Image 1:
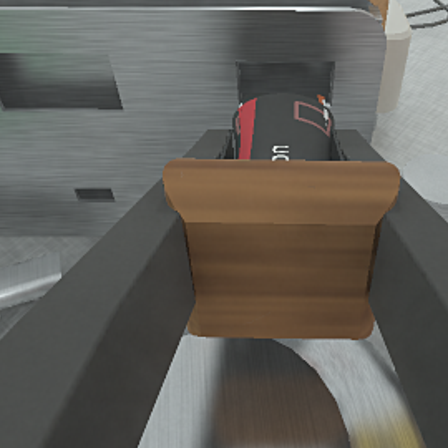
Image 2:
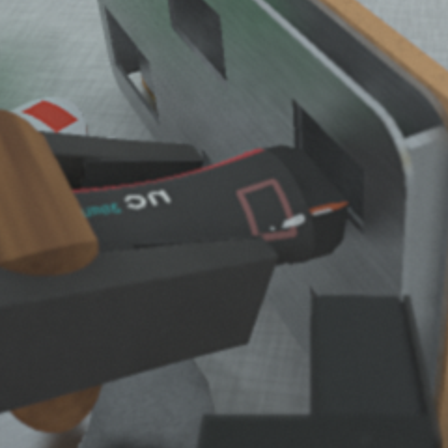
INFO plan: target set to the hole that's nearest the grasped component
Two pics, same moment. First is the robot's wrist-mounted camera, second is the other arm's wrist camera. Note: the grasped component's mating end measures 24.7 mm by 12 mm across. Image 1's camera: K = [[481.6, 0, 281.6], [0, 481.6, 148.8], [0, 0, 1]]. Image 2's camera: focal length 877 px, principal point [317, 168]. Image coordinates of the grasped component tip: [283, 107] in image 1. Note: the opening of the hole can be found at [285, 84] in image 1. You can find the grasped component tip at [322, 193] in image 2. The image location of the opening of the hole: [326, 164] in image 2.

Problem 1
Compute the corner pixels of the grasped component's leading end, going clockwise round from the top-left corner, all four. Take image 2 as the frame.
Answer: [302, 149], [349, 202], [343, 240], [298, 186]

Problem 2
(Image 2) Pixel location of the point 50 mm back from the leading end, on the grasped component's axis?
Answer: [94, 250]

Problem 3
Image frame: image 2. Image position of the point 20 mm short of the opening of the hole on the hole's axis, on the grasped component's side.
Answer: [240, 195]

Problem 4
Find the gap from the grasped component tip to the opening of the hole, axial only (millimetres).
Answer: 1 mm

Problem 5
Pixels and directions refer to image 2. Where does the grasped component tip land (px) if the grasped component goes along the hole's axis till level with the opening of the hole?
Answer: [326, 192]

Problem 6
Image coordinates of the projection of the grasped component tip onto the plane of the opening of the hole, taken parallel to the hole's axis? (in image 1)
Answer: [283, 105]

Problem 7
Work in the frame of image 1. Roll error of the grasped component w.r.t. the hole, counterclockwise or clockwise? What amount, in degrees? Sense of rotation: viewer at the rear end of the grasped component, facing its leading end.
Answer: 0°

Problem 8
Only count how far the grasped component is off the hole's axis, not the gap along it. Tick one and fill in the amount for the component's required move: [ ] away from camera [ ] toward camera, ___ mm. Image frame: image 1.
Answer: Toward camera, 8 mm

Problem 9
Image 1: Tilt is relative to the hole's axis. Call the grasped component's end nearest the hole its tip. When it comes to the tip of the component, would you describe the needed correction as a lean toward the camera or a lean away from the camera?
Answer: Toward

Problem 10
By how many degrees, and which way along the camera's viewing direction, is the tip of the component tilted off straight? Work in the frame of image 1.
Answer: 8° away from the camera
